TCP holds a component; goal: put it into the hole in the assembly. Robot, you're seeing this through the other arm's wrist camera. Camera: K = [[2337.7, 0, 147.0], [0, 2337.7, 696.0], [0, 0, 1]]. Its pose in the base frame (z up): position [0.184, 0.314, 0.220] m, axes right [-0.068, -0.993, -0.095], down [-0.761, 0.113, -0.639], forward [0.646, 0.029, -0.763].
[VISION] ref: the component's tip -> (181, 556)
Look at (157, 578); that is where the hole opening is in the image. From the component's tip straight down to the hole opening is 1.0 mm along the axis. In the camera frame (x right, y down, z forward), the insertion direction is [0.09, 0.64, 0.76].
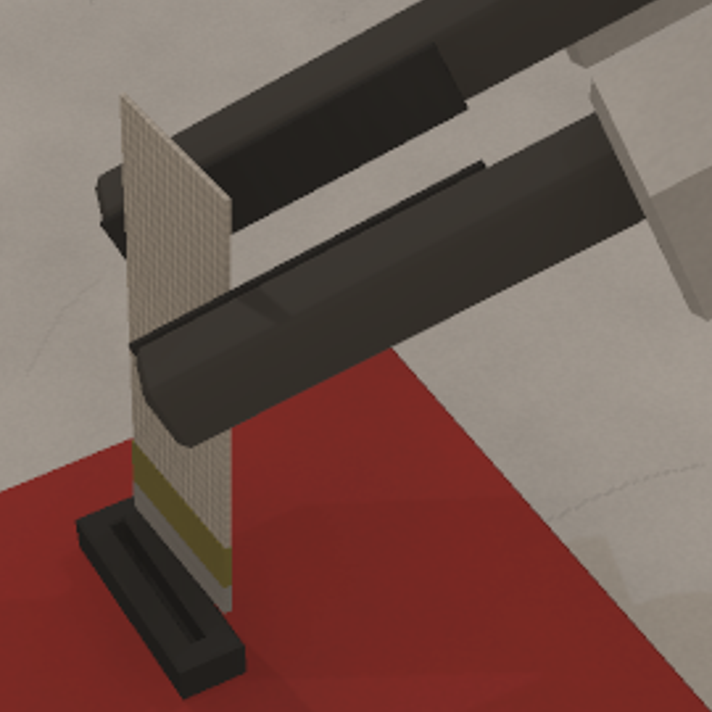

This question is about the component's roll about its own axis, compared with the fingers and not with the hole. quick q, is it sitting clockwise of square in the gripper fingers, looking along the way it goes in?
no
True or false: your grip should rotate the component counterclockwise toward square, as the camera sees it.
False
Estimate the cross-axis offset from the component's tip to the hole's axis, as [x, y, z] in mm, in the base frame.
[-2.0, 3.1, 0.0]
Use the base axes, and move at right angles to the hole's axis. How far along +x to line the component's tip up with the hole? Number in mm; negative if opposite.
-2
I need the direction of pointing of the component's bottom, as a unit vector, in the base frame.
[-0.03, 0.07, -1.00]
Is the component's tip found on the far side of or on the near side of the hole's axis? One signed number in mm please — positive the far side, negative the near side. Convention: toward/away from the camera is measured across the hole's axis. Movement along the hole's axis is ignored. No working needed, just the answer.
2
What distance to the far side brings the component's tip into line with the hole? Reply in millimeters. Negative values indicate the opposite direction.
-2
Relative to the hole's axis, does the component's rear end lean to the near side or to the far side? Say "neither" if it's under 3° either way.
neither
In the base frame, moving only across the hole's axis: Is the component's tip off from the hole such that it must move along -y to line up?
No
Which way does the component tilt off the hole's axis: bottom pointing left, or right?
Left
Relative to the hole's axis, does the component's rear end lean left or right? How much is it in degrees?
4° right
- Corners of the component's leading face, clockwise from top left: (134, 505), (141, 502), (231, 610), (223, 613)
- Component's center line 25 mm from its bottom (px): (178, 388)
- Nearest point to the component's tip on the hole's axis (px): (156, 572)
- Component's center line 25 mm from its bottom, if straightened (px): (162, 394)
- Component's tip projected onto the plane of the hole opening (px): (182, 562)
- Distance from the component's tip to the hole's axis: 4 mm
